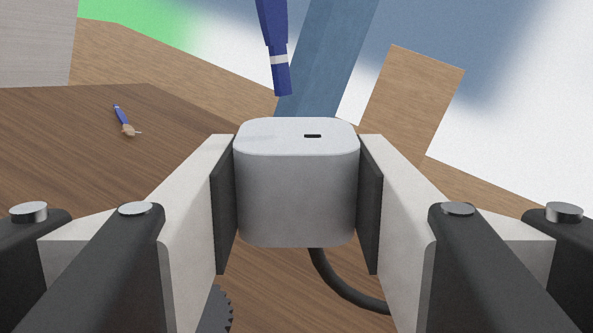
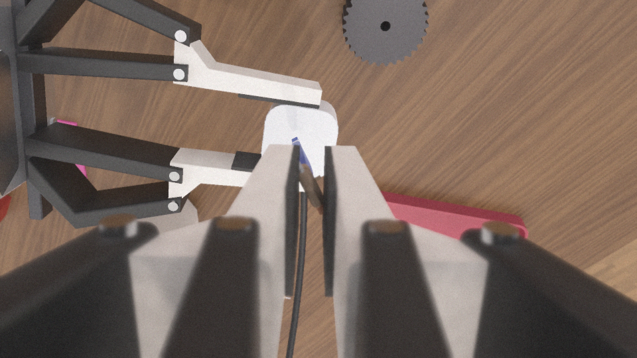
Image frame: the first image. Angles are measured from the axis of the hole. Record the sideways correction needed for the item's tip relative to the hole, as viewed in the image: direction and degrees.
Left, 7.2°
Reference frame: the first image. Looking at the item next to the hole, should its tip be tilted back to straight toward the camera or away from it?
Its tip should be tilted back away from the camera.
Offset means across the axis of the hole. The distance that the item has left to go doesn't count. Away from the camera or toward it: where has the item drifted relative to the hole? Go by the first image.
Away from it
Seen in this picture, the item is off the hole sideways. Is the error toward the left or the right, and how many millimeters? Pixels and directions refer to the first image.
Toward the left, 7.4 mm
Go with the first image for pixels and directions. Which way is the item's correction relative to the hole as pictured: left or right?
Right
